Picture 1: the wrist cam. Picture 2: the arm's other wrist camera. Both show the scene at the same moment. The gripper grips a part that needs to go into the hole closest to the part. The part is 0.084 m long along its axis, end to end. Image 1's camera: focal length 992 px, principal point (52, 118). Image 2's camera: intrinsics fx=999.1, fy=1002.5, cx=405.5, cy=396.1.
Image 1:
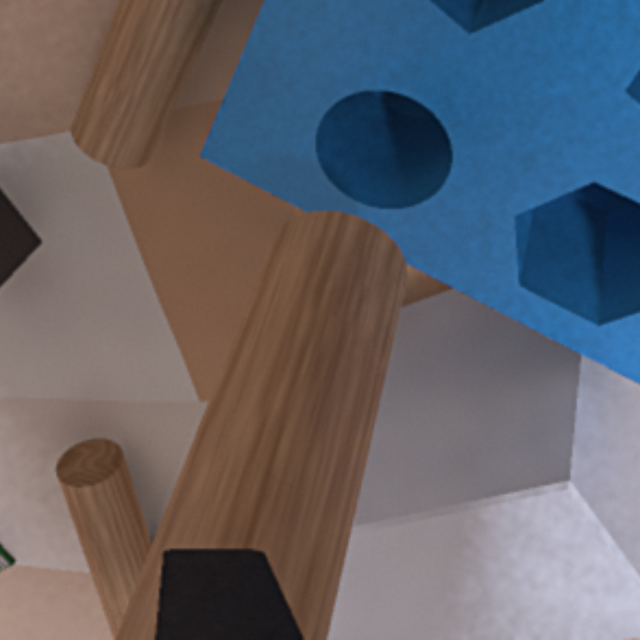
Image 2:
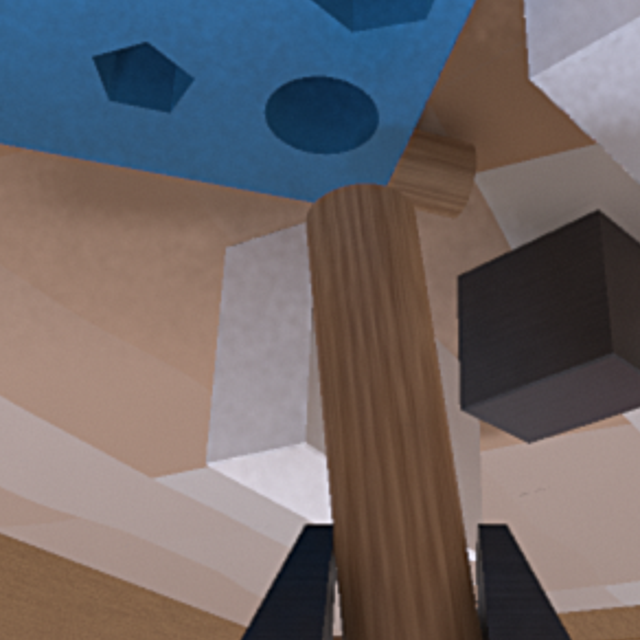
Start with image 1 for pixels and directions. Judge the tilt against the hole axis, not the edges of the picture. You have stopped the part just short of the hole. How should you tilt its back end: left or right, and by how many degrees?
Left, 5.0°
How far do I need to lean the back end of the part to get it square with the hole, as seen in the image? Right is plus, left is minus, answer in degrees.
-5.0°
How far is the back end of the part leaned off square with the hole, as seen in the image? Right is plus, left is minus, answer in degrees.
5.0°
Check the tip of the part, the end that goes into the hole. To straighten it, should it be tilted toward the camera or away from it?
Away from it
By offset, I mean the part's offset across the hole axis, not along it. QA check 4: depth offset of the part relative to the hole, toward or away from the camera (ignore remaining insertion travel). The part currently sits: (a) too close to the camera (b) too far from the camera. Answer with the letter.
b
